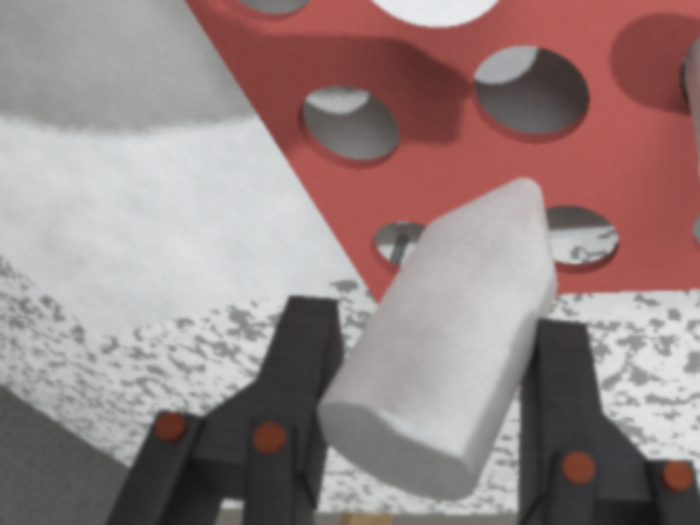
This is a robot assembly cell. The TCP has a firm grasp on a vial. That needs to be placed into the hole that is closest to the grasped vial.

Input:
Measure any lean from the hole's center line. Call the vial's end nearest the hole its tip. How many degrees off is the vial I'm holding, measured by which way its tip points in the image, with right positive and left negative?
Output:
11°
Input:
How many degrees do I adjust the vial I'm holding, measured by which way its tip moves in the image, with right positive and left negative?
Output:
-11°
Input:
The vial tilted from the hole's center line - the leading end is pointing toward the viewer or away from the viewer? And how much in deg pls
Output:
Away, 1 degree
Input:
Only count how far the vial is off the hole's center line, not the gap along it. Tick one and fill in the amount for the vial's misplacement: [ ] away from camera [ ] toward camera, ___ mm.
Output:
Toward camera, 1.0 mm
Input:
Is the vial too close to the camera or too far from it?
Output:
Too close
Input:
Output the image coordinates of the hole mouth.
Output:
x=530, y=97
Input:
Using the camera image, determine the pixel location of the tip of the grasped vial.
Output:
x=526, y=190
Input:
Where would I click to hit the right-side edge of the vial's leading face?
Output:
x=541, y=195
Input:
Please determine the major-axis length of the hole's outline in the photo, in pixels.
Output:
119 px
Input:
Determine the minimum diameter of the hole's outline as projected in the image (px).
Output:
96 px
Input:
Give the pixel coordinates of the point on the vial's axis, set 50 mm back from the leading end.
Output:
x=431, y=378
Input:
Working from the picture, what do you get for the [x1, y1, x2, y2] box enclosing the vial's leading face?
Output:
[510, 177, 541, 203]
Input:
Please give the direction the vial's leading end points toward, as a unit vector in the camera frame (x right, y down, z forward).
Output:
[0.41, -0.78, 0.47]
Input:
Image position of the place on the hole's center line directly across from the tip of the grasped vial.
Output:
x=513, y=192
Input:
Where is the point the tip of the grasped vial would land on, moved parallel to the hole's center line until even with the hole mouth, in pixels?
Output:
x=540, y=95
